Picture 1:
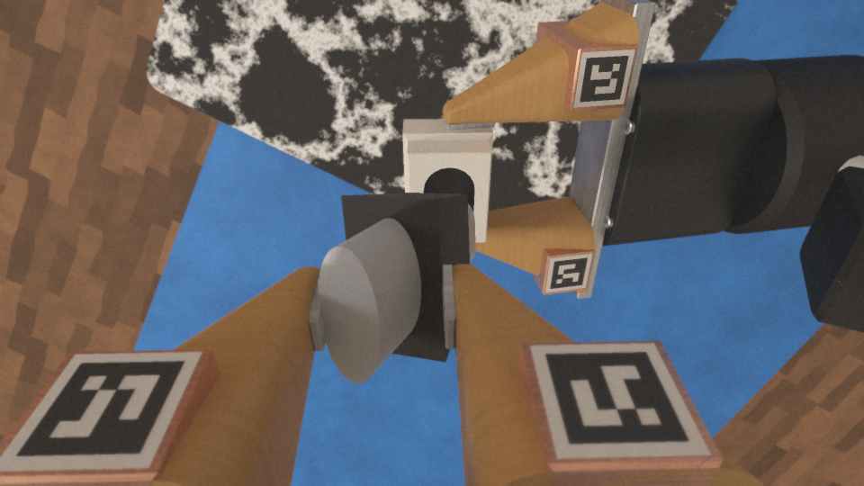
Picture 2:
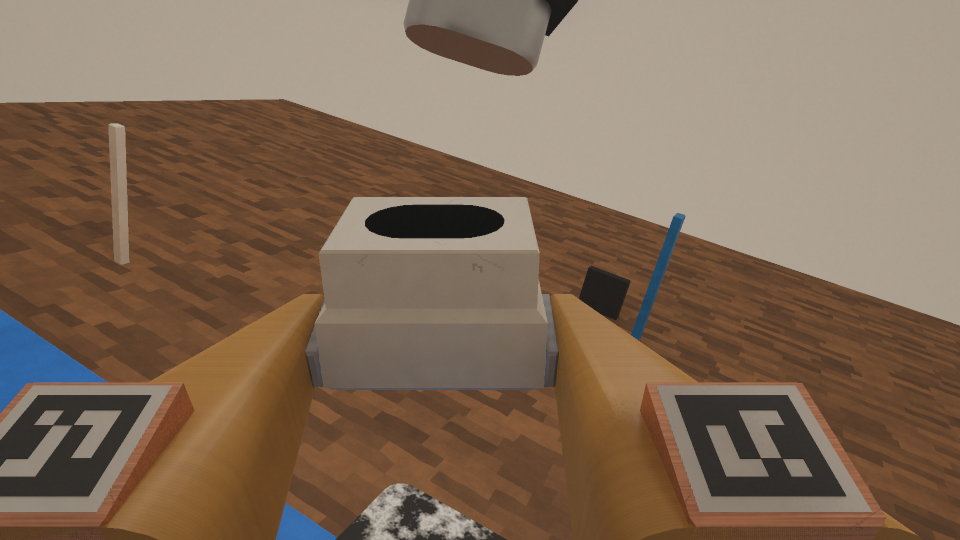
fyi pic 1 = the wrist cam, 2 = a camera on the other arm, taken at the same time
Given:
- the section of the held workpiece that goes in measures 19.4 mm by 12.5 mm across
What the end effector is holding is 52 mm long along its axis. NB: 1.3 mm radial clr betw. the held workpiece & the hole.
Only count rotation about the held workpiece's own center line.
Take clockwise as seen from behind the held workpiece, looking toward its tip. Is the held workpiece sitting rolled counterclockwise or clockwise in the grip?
Counterclockwise
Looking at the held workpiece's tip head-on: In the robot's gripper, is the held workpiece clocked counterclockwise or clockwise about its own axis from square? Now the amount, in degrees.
Clockwise, 3 deg
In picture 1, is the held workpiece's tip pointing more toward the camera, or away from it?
Away
